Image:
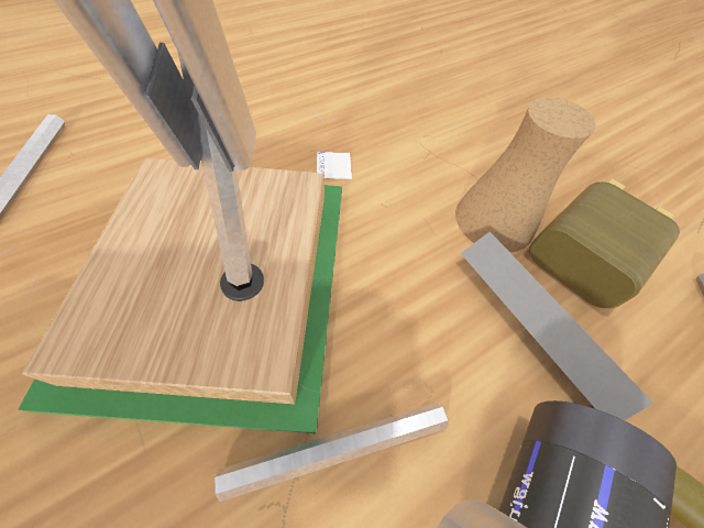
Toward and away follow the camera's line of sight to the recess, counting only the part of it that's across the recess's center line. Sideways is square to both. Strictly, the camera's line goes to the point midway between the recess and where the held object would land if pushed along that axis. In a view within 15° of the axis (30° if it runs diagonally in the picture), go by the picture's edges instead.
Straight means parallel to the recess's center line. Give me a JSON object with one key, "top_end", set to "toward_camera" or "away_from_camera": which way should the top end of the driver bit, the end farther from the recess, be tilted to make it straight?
{"top_end": "toward_camera"}
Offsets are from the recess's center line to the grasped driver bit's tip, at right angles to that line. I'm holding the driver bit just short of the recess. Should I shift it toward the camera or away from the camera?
I should shift it away from the camera.
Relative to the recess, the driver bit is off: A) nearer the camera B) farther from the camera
A
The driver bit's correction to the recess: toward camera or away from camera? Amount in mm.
Away from camera, 1.4 mm.
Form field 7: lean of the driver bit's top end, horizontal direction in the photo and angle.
Right, 10°
